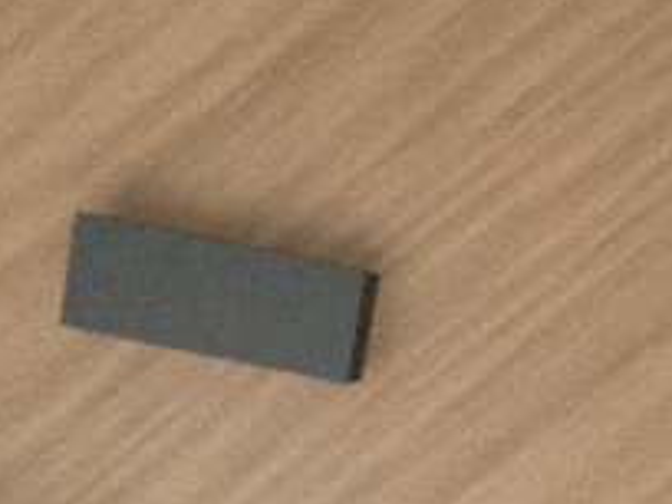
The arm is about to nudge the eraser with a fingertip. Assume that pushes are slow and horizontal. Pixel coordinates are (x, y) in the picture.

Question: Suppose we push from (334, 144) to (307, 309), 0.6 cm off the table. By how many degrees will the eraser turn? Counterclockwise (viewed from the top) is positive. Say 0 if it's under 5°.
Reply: -32
